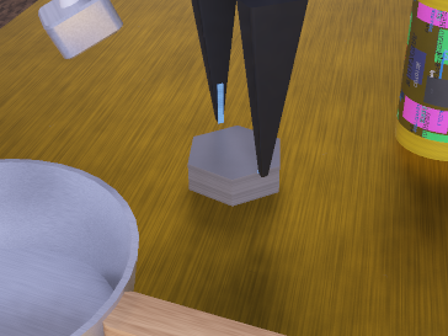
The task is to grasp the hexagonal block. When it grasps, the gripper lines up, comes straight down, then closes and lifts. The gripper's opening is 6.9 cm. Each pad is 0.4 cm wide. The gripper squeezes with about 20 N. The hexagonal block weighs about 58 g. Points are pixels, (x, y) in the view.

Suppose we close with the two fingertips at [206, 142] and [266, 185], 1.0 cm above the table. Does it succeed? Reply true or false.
true
